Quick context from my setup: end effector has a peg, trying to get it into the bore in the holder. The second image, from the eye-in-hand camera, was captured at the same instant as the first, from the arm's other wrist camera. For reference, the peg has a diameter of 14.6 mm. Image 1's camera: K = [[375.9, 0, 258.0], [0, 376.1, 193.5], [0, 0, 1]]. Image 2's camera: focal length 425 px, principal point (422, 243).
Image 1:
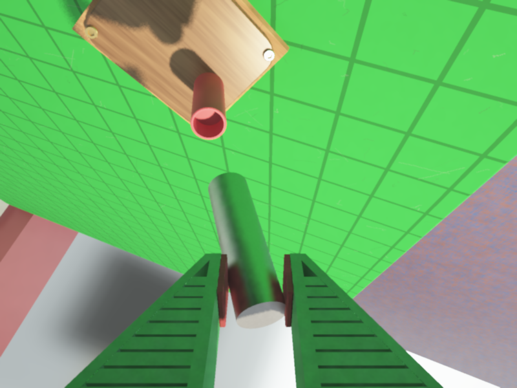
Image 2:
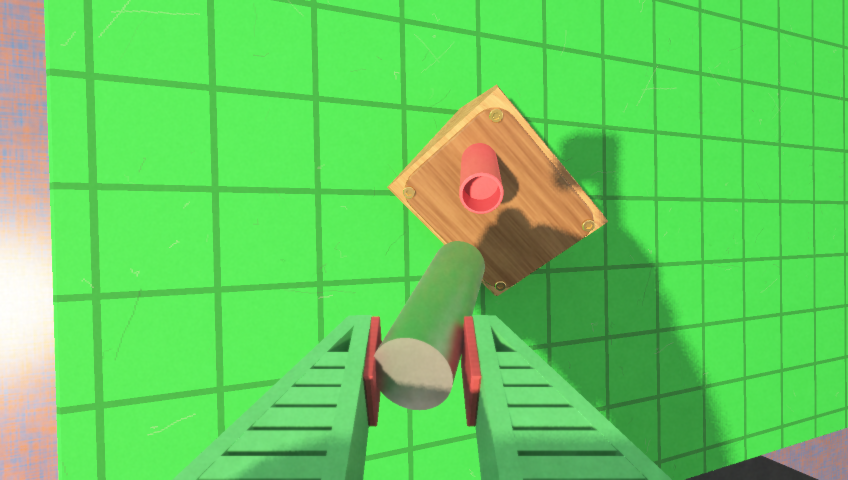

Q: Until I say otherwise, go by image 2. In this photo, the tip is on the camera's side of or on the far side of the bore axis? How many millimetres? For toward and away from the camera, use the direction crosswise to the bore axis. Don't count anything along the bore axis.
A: 1.1 mm to the far side
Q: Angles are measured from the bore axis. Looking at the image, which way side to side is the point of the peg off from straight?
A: Right
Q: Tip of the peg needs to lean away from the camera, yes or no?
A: No
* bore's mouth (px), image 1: (208, 124)
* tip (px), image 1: (227, 187)
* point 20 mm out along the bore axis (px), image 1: (208, 145)
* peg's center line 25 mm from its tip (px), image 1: (241, 240)
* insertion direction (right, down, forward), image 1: [-0.10, -0.61, 0.79]
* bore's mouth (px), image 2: (481, 194)
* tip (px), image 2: (459, 265)
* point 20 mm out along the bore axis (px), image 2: (482, 214)
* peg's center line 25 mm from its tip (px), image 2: (441, 305)
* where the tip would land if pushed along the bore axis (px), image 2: (462, 197)
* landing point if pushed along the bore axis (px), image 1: (223, 120)
